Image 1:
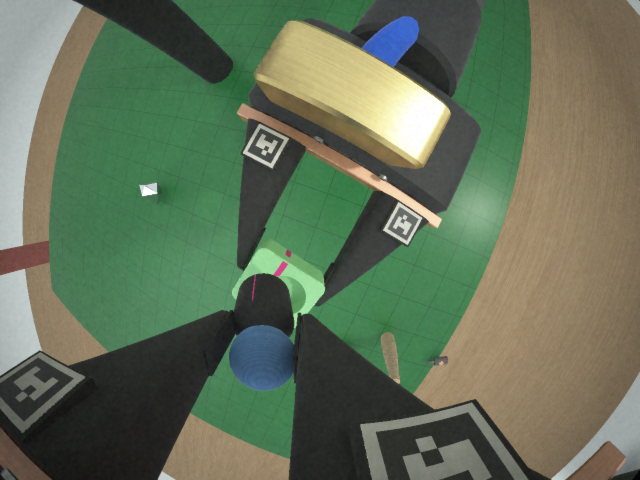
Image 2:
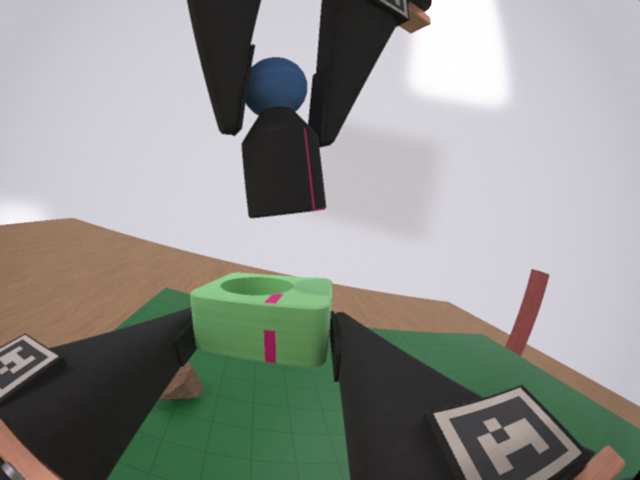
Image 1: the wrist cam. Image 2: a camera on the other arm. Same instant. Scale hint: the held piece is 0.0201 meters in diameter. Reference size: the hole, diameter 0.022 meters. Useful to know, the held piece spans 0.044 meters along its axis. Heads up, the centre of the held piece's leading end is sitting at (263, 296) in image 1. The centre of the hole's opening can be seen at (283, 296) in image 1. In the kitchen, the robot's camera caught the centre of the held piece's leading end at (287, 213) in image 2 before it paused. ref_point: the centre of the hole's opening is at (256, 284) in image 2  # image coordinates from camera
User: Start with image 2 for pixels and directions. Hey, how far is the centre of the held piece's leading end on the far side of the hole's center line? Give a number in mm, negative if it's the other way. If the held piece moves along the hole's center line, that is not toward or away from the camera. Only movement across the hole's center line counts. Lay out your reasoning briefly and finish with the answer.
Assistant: Image 2: leading end at (287, 213), hole at (256, 284)
Image 1: leading end at (263, 296), hole at (283, 296)
Let g be the gap along the axis, d the offset away from image 2's camera, and s the offset to the right in image 2
s ≈ 8.3 mm
In image 2 it looks 18.0 mm out along the axis: 0.97 g + 0.25 d - 0.01 s = 18.0
In image 1 it looks 1.5 mm out along the axis: 0.49 g + 0.87 d - 0.09 s = 1.5
Solving: g = 21.0 mm, d = -9.3 mm
Answer: -9.3
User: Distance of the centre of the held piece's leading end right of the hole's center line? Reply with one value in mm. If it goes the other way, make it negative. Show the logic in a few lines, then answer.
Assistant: Leading end at (287, 213), hole at (256, 284)
Gap along the axis ≈ 21.0 mm
Pushed straight in, it lands at (286, 293)
Its miss has a component of 29.3 px right
Scale that way ≈ 3.54 px/mm
Offset = 29.3 / 3.54 = 8.3 mm
Answer: 8.3
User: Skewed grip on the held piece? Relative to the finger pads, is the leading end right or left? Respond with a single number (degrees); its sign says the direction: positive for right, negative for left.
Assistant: 9
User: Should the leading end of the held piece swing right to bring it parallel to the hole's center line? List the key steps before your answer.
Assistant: Leading end at (287, 213)
30 mm back along its center line: (276, 104)
If it were straight, that would be at (292, 106)
The difference has a component of 16.1 px left
At about 3.67 px/mm, that's 16.1 / 3.67 = 4.4 mm
Its back end leans asin(4.4 / 30) = 8° that way, so its leading end points right
Answer: no
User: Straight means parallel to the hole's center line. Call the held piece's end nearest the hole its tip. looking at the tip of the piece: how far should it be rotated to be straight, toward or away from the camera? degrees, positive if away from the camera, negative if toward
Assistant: -3°
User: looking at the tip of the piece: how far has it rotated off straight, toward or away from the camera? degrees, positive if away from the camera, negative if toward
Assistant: +3°
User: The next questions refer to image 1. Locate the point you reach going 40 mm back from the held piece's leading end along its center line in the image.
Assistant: (262, 370)
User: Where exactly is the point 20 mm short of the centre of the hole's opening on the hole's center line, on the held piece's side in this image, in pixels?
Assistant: (278, 319)
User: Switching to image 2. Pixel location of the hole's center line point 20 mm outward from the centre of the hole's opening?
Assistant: (257, 217)
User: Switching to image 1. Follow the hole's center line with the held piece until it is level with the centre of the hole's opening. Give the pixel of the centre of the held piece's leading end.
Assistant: (271, 275)
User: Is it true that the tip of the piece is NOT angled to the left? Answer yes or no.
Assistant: no
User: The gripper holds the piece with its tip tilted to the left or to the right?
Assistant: The tip is tilted to the left.
